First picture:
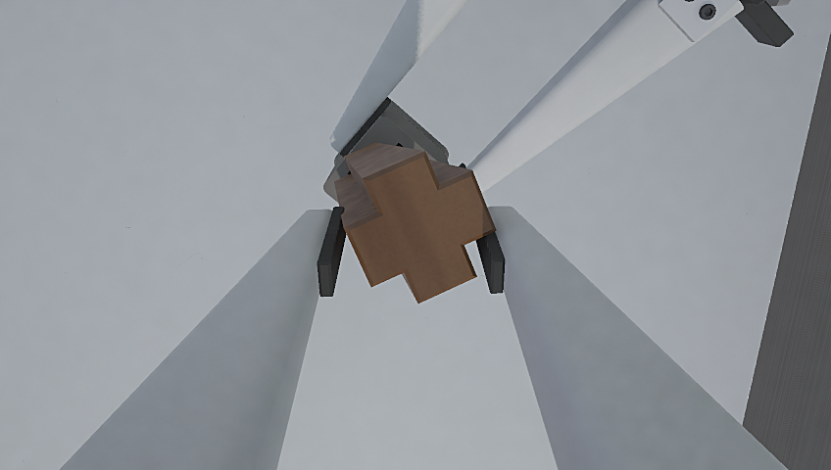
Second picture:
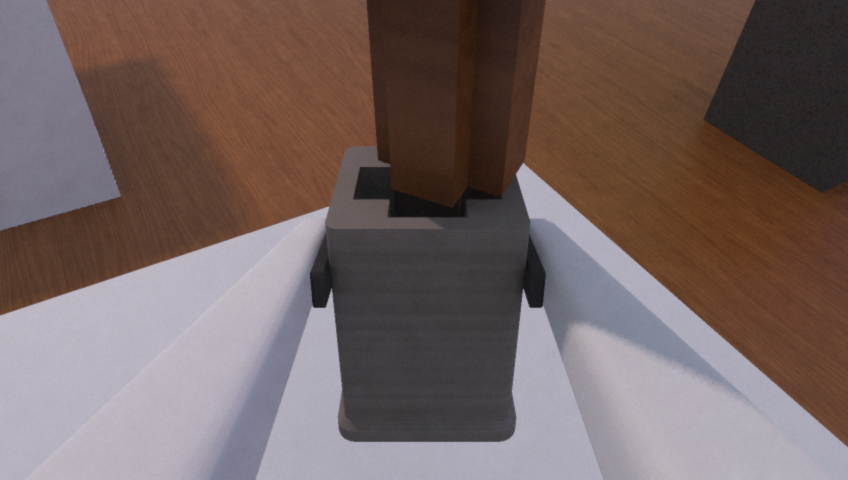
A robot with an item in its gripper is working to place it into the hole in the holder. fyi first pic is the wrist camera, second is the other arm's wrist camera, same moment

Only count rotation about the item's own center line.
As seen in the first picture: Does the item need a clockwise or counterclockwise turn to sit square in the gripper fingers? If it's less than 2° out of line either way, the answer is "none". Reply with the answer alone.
Clockwise

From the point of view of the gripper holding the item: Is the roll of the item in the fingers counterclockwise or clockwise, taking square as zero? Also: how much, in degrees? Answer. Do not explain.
Counterclockwise, 22.1°

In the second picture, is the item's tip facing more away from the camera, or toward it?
Away
